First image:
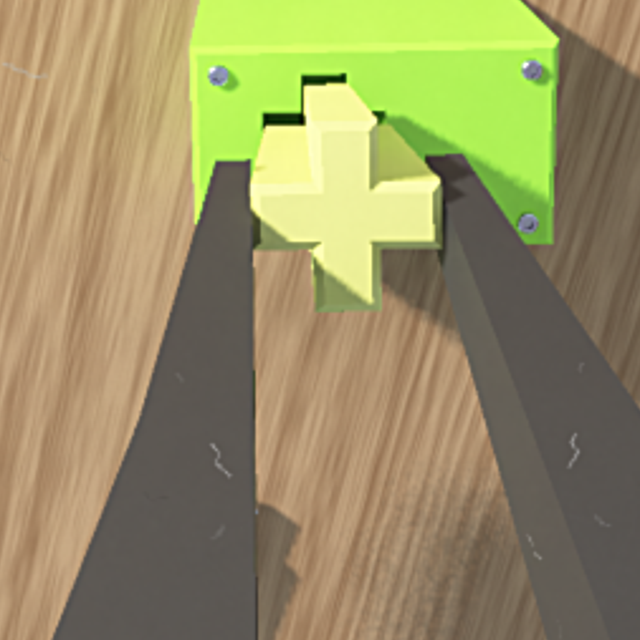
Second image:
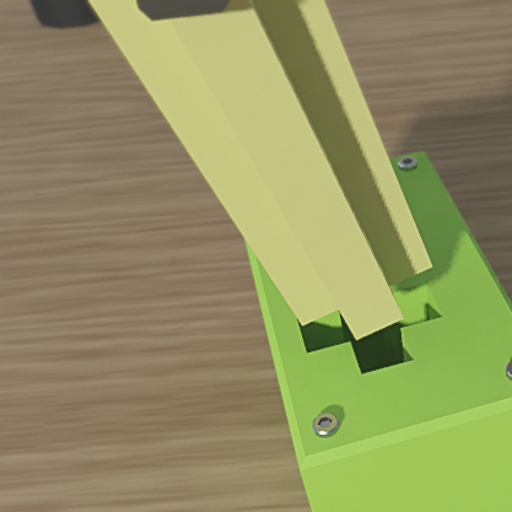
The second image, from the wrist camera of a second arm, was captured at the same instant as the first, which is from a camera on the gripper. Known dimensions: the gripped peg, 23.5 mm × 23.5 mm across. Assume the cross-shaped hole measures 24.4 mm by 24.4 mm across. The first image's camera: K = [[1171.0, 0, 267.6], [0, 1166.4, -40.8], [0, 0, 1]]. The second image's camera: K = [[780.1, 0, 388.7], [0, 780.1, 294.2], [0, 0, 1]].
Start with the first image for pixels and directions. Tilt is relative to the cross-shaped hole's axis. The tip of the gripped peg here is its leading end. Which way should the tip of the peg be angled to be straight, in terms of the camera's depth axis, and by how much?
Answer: Toward the camera, 14°
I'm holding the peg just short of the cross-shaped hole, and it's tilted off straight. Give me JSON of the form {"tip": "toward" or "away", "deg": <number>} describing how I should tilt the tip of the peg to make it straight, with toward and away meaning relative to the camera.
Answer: {"tip": "toward", "deg": 14}
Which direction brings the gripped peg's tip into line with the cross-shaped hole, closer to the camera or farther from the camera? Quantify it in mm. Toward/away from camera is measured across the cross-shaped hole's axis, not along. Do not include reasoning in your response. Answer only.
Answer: farther, 0.1 mm
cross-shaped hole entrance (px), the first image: (324, 133)
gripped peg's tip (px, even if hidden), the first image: (327, 146)
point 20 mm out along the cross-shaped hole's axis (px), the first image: (330, 170)
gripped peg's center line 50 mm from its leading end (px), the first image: (337, 183)
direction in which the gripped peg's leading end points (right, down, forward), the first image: [0.02, 0.05, 1.00]
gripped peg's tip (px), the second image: (363, 284)
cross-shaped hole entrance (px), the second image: (368, 316)
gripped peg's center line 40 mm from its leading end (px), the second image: (264, 95)
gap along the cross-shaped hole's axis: 7.9 mm
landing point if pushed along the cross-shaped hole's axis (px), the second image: (367, 316)
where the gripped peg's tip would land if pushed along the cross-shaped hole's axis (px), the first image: (325, 132)
